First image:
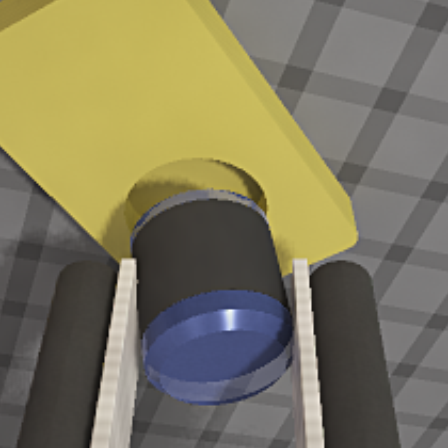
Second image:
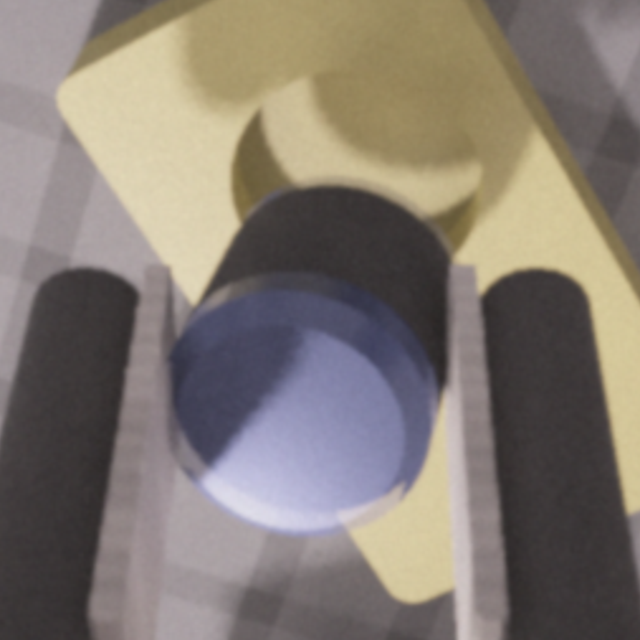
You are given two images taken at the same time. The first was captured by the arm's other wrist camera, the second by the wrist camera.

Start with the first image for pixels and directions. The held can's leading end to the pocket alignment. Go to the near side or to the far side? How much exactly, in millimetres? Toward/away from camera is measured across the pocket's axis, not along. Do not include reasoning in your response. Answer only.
Far side, 5.1 mm

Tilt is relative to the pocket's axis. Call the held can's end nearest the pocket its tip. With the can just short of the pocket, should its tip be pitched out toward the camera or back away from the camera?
Back away from the camera

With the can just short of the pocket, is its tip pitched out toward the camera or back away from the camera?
Out toward the camera

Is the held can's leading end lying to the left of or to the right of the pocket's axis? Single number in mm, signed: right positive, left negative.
0.3

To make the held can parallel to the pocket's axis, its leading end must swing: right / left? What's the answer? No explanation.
Right

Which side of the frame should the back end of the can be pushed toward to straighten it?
Left
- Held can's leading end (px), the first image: [198, 229]
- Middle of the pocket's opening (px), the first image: [196, 211]
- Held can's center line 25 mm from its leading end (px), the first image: [221, 356]
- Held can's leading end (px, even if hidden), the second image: [346, 278]
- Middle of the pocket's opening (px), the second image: [355, 186]
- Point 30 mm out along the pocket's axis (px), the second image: [333, 348]
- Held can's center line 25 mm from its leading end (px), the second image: [294, 414]
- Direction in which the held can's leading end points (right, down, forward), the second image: [0.16, -0.36, 0.92]
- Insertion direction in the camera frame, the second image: [0.06, -0.41, 0.91]
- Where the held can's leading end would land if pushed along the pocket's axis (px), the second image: [352, 232]
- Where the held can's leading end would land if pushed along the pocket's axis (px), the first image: [196, 190]
